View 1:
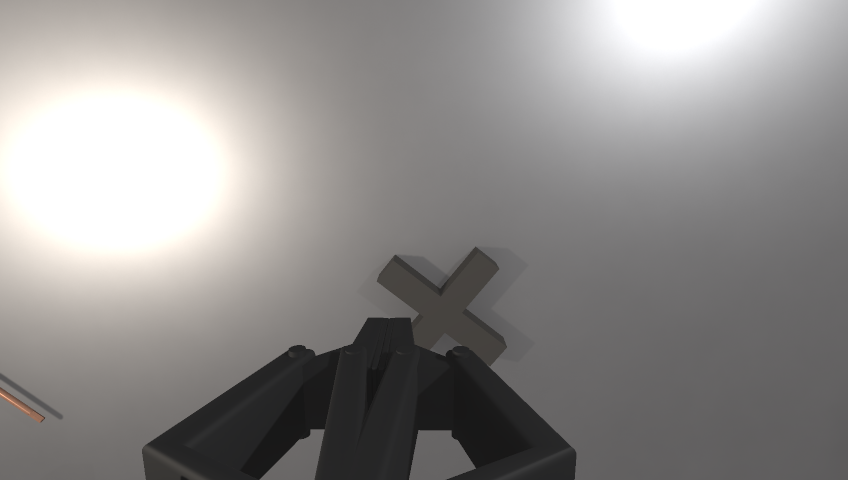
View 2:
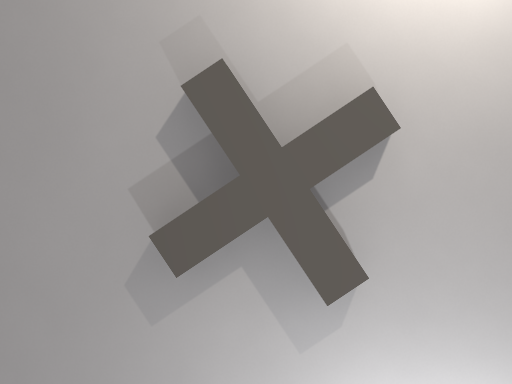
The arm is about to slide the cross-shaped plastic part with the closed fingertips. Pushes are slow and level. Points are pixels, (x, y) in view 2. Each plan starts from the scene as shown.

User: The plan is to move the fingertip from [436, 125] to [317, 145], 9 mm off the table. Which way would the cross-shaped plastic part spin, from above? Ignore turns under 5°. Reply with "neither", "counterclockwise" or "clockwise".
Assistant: counterclockwise

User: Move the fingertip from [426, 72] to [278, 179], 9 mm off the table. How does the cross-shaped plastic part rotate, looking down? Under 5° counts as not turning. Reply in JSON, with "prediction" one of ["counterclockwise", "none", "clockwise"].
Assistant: {"prediction": "none"}

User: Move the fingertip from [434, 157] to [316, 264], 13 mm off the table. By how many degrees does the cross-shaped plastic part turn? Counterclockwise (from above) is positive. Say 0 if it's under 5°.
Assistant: -26
